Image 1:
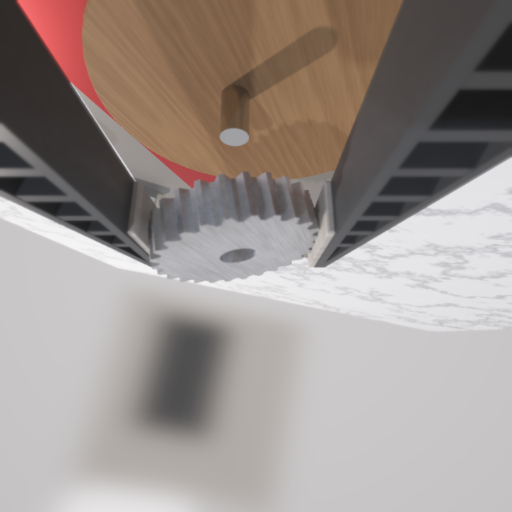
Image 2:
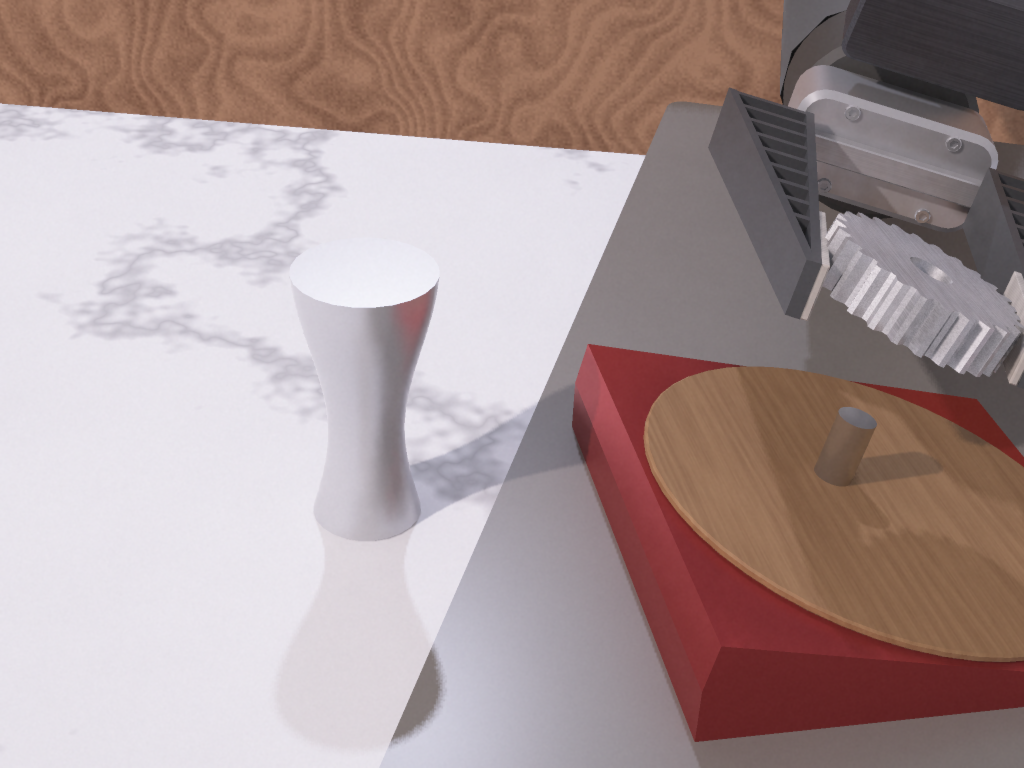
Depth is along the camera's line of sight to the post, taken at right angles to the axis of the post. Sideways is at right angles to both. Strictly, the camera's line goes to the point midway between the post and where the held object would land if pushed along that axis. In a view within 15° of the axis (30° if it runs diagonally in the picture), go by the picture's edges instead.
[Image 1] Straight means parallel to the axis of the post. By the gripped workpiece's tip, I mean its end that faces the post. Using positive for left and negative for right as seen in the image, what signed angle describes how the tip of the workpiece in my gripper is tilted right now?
10°
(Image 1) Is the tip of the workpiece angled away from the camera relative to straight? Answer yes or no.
yes
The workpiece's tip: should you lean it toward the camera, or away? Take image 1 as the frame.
toward
